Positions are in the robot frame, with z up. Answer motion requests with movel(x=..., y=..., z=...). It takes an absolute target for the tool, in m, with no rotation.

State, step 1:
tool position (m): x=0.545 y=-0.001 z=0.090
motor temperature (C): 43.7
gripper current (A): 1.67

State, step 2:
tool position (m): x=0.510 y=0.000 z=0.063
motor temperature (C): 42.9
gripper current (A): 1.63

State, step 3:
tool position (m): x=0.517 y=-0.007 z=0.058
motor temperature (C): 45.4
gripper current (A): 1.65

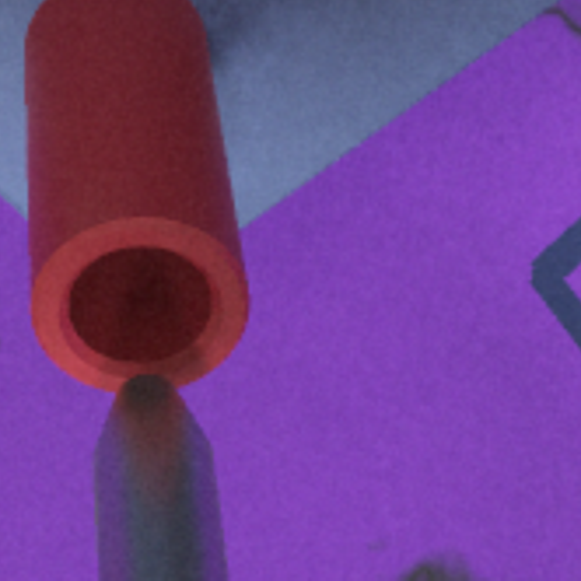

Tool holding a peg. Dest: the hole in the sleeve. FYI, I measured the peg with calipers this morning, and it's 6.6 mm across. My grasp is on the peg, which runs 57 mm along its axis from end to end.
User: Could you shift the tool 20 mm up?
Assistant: movel(x=0.517, y=-0.007, z=0.078)
